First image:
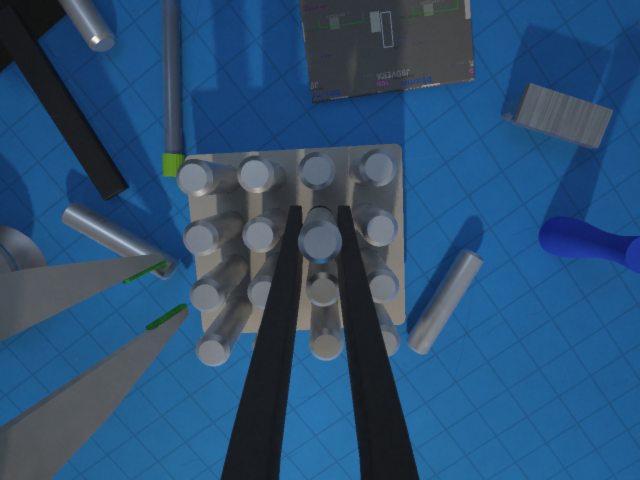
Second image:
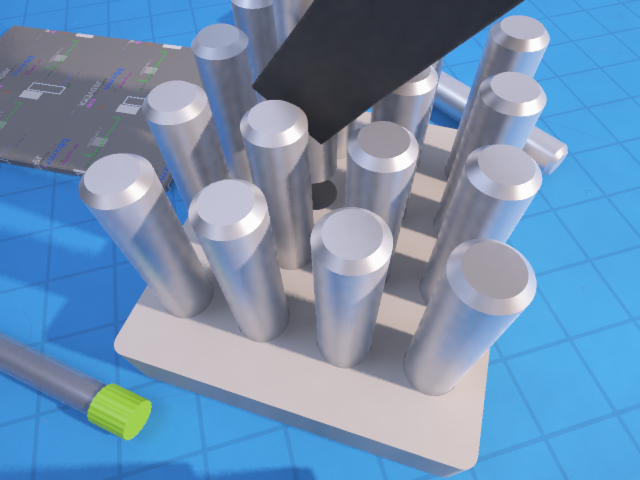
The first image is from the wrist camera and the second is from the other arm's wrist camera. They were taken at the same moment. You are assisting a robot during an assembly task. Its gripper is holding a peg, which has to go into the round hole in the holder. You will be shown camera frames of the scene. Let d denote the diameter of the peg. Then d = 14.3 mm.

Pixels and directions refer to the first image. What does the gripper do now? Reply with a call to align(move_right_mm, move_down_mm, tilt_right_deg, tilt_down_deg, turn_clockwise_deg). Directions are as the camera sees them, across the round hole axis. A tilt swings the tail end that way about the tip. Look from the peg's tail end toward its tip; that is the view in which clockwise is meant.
align(0.0, 0.1, 0, 0, 0)
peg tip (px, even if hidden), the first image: (319, 221)
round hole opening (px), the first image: (320, 219)
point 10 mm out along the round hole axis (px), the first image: (320, 221)
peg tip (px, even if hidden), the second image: (314, 169)
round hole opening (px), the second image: (315, 192)
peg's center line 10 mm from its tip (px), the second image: (313, 146)
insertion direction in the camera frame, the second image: [0.02, 0.55, 0.84]
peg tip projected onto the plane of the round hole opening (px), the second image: (315, 192)
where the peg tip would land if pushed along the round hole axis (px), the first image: (319, 219)
